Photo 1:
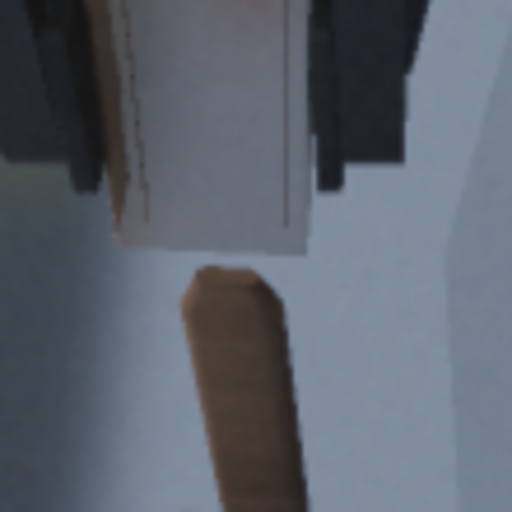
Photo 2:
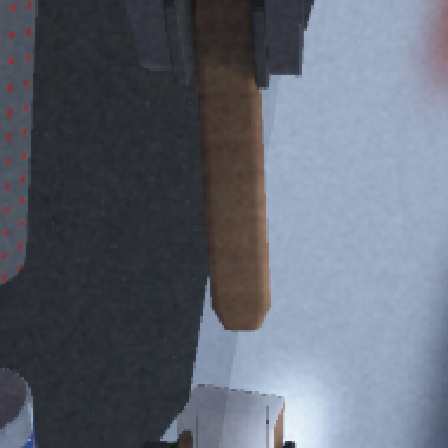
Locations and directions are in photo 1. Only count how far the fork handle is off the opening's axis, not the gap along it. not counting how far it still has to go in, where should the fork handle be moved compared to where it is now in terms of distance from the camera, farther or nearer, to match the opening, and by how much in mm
nearer, 4.5 mm

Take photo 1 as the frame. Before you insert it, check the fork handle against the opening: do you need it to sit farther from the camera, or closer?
Closer

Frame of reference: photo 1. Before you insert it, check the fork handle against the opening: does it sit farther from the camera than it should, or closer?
Farther

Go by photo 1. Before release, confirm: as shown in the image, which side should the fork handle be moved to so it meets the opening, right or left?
Left

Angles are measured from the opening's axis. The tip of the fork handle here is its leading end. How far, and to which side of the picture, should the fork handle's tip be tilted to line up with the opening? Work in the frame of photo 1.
5° to the right

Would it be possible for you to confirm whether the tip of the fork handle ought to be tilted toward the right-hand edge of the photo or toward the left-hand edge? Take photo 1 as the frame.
It ought to be tilted toward the right-hand edge.
